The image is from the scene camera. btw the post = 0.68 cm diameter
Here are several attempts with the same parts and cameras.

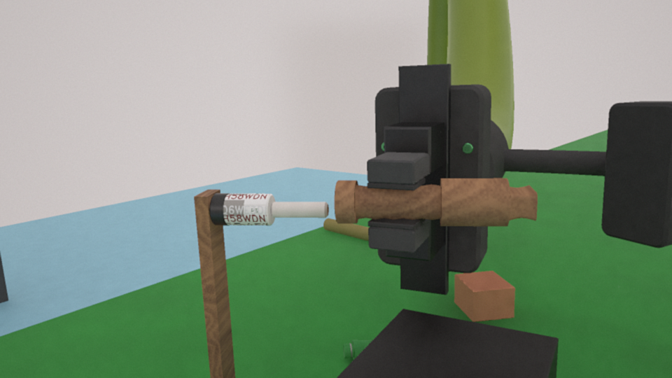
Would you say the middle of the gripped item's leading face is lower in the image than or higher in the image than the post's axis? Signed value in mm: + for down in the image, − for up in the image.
-3.4
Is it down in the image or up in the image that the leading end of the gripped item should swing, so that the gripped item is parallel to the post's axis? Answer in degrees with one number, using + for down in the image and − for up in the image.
0
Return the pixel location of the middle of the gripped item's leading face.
(337, 201)
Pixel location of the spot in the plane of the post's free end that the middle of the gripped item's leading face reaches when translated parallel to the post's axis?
(327, 201)

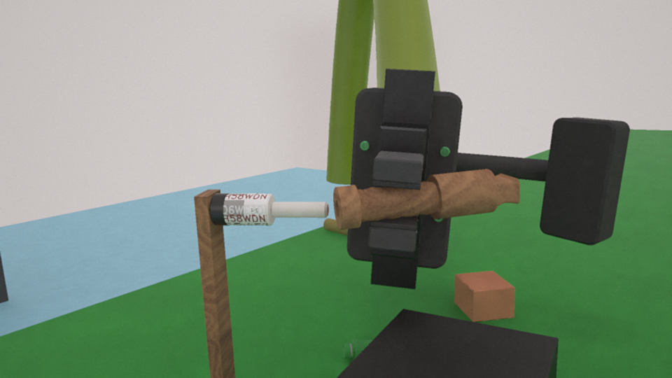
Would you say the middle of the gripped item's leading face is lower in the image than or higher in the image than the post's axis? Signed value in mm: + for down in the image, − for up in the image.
-0.7
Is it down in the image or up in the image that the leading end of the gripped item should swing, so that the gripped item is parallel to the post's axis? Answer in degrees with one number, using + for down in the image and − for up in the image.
-7
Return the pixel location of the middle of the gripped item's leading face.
(337, 208)
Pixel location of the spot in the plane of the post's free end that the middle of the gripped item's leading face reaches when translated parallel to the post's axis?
(326, 208)

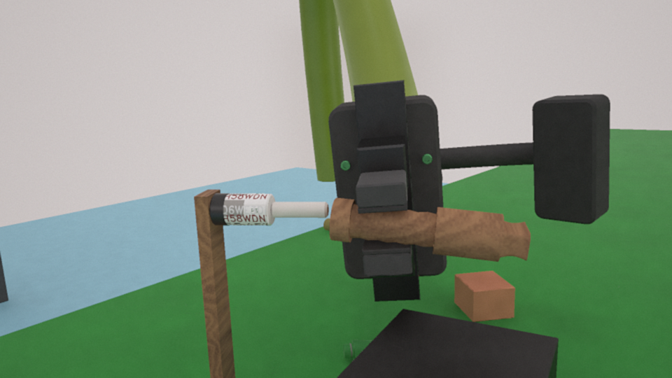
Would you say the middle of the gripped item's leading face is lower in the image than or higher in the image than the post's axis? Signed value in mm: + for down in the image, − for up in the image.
+3.8
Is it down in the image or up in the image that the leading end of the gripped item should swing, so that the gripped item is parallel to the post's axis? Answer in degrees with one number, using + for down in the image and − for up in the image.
+6
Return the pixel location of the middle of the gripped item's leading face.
(333, 218)
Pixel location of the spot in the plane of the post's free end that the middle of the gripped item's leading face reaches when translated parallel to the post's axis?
(327, 218)

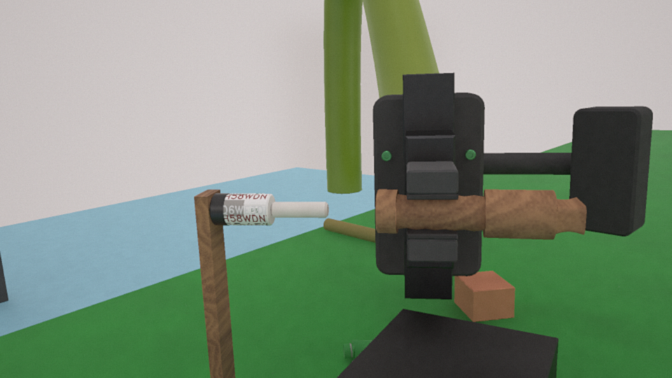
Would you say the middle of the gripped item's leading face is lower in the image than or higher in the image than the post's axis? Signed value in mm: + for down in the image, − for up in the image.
+0.4
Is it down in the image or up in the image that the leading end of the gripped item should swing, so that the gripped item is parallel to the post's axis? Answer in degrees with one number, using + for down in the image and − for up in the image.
+1
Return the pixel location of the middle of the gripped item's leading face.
(378, 211)
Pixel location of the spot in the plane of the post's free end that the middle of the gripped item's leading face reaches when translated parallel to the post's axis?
(327, 210)

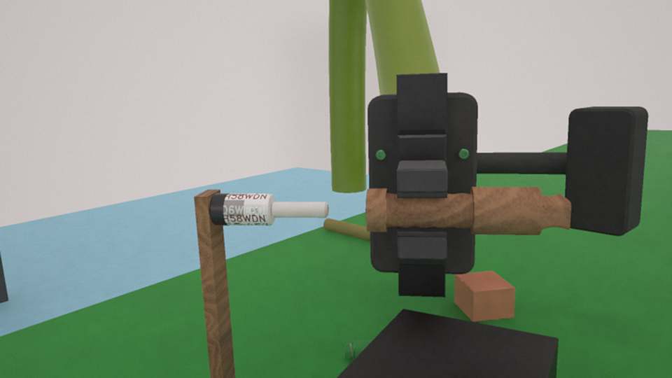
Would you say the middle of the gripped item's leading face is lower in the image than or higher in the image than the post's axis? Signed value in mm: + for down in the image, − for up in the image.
0.0
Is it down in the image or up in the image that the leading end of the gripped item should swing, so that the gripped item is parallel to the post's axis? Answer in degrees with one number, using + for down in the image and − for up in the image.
0
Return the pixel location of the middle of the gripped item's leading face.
(367, 210)
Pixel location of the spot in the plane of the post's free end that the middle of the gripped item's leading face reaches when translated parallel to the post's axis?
(327, 209)

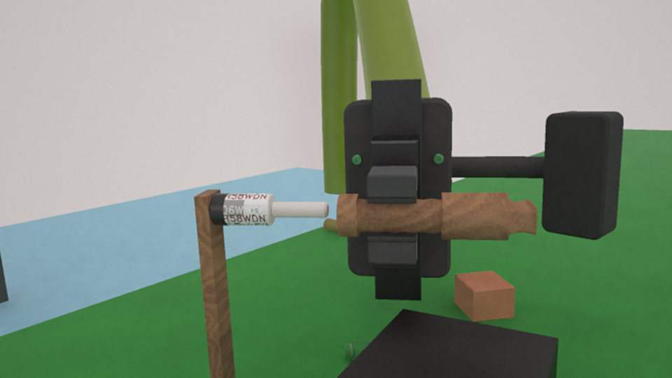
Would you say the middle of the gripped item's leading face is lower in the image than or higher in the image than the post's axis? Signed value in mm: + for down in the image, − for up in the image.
+2.3
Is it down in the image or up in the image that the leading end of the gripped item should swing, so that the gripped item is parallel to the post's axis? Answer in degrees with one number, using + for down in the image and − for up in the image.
0
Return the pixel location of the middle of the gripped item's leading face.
(339, 215)
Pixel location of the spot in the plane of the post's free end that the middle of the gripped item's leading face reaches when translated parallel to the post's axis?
(328, 215)

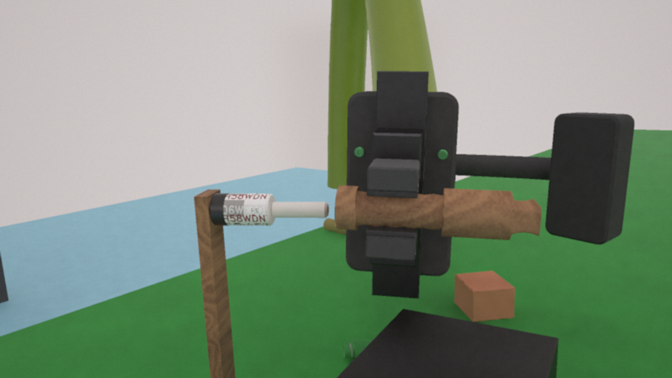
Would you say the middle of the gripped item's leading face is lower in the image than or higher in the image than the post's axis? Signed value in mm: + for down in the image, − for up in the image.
-1.2
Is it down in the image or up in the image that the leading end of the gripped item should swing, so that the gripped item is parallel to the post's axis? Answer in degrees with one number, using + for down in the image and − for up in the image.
+3
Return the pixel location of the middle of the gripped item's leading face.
(338, 207)
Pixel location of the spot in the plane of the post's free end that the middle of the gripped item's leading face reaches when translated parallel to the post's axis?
(325, 207)

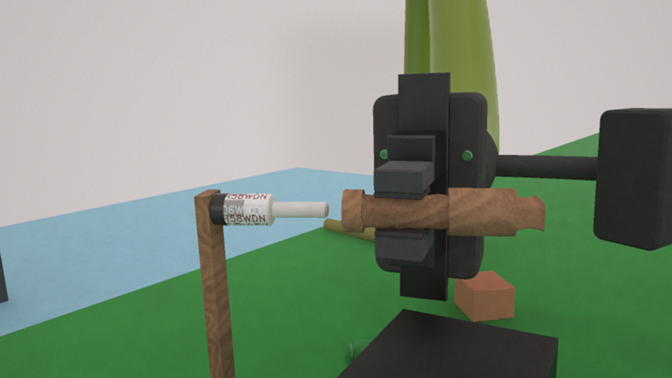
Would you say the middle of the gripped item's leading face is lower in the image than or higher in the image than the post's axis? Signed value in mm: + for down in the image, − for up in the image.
+0.3
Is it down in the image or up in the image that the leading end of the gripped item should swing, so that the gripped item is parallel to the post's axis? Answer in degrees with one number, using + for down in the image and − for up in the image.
0
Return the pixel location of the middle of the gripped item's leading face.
(344, 210)
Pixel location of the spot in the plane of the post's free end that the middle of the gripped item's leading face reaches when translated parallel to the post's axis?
(327, 210)
